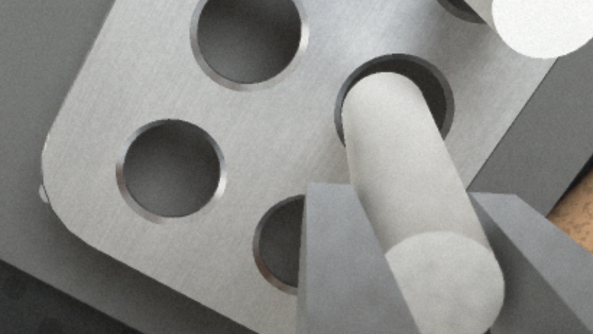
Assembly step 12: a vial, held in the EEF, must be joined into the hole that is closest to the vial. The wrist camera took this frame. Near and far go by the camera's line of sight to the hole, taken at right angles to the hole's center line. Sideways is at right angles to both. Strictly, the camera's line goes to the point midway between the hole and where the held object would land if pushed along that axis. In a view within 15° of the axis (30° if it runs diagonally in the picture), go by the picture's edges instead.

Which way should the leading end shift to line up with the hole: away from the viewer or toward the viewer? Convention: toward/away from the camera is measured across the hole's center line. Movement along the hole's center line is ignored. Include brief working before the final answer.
Leading end at [383, 111], hole at [393, 112]
Gap along the axis ≈ 0.2 mm
Pushed straight in, it lands at [382, 111]
Its miss has a component of 4.7 px toward the viewer
Scale that way ≈ 5.51 px/mm
Offset = 4.7 / 5.51 = 0.9 mm
Final answer: away
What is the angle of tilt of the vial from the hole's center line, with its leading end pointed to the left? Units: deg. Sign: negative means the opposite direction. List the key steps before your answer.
Leading end at [383, 111]
50 mm back along its center line: [409, 203]
If it were straight, that would be at [414, 203]
The difference has a component of 4.2 px to the left
At about 7.75 px/mm, that's 4.2 / 7.75 = 0.5 mm
Its back end leans asin(0.5 / 50) = 1° that way, so its leading end points to the right
Final answer: -1
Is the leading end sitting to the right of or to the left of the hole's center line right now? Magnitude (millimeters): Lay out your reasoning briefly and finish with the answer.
Leading end at [383, 111], hole at [393, 112]
Gap along the axis ≈ 0.2 mm
Pushed straight in, it lands at [382, 111]
Its miss has a component of 9.9 px to the left
Scale that way ≈ 5.93 px/mm
Offset = 9.9 / 5.93 = 1.7 mm
Final answer: 1.7 mm left
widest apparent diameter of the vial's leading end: 76 px
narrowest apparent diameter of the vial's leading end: 71 px
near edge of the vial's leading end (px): [370, 77]
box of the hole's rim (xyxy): [341, 60, 447, 162]
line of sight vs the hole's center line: 15°
